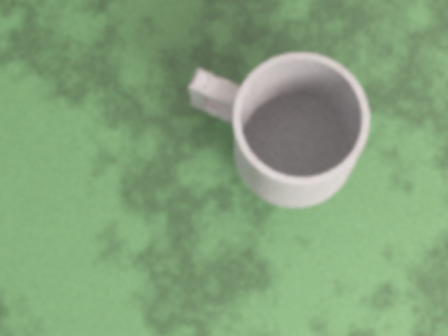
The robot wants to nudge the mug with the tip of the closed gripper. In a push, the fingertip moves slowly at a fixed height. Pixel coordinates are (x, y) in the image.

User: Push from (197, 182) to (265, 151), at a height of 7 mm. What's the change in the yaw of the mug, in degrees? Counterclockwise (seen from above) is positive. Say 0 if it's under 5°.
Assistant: 0
